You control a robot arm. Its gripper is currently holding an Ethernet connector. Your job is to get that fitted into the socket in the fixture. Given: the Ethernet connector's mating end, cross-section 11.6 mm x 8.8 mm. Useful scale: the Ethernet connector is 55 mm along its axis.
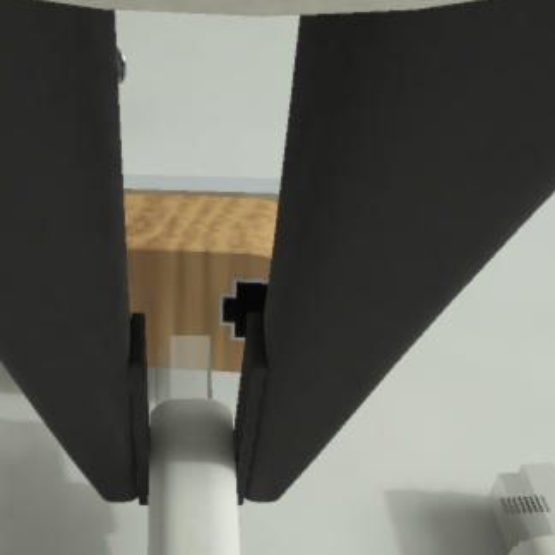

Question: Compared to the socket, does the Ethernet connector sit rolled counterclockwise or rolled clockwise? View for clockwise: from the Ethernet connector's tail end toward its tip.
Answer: Clockwise
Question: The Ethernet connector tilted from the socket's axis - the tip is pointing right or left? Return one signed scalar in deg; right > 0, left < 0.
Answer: -8
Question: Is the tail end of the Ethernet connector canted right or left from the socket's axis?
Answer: Right
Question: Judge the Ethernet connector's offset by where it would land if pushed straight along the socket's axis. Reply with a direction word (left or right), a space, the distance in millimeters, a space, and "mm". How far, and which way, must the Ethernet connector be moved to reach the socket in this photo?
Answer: right 10.4 mm
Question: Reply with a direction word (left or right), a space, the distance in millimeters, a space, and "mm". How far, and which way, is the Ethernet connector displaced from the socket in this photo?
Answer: left 10.4 mm
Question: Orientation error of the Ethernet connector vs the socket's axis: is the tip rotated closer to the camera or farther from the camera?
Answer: Closer
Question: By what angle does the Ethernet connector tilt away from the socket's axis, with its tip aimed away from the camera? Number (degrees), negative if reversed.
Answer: -8
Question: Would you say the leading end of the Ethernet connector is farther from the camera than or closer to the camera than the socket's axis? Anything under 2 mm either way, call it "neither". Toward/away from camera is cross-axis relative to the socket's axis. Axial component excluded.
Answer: Farther
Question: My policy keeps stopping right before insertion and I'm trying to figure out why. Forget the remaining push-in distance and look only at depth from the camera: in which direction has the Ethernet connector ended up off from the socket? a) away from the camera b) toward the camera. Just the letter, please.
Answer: a
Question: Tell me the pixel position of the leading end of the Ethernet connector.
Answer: (189, 357)
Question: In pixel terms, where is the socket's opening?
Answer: (255, 311)
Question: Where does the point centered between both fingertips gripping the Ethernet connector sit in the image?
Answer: (190, 481)
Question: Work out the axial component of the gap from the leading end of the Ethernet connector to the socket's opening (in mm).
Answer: 9.7 mm
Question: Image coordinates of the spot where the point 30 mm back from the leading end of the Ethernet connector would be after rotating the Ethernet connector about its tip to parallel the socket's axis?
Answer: (166, 492)
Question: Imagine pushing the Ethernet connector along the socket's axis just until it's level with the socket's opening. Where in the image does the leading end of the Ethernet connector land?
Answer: (195, 321)
